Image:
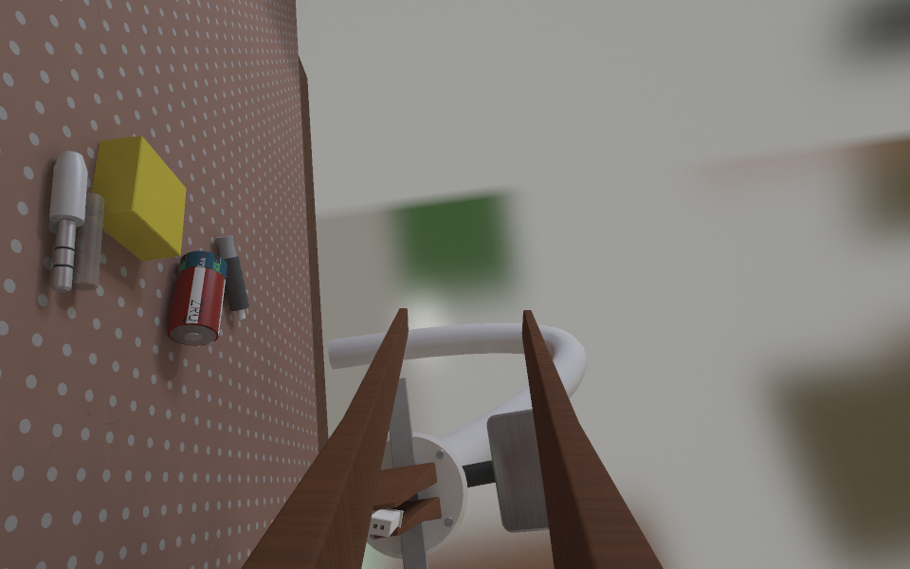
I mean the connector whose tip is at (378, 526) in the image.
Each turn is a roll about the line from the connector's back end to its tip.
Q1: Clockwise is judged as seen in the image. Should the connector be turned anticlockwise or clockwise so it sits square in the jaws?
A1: anticlockwise
